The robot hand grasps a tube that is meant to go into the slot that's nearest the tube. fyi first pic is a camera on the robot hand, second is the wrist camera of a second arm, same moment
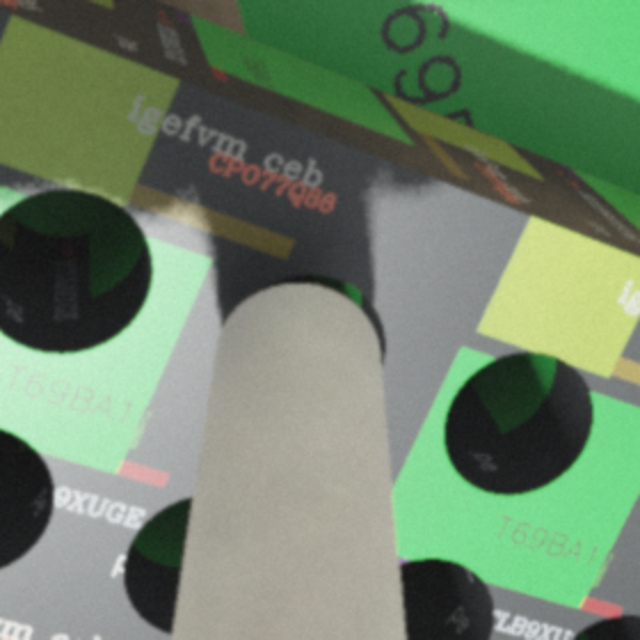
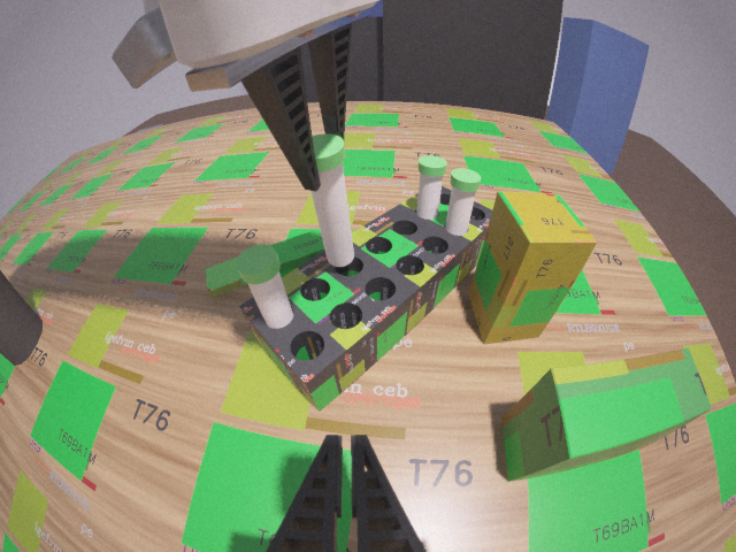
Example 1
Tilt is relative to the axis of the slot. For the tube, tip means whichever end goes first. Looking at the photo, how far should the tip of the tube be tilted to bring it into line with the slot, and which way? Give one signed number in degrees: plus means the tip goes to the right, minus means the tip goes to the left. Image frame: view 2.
-2.4°
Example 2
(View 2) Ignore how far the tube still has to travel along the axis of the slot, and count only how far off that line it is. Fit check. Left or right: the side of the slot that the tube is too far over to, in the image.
Left
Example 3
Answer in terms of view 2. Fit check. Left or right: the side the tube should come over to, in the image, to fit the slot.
Right
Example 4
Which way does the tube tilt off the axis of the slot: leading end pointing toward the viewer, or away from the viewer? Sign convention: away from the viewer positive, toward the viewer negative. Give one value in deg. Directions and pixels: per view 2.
9.7
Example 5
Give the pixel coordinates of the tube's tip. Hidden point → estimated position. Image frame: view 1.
[297, 354]
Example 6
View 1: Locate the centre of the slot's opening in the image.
[304, 353]
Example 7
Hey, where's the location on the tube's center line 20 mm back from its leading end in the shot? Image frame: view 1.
[294, 464]
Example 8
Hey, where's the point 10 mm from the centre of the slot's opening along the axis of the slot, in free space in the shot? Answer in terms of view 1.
[319, 395]
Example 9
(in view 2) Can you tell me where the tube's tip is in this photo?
[340, 256]
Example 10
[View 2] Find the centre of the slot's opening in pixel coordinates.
[349, 265]
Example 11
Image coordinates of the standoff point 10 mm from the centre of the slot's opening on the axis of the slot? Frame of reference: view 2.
[347, 254]
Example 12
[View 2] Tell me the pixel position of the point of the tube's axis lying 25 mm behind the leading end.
[335, 229]
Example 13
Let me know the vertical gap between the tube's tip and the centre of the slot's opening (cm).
0.86 cm
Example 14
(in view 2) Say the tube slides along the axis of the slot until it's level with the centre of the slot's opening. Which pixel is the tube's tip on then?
[341, 266]
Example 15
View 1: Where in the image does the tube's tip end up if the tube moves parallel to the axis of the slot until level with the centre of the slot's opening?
[285, 320]
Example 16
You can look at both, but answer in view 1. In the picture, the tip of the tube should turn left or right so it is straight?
left
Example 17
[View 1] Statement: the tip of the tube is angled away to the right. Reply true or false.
true
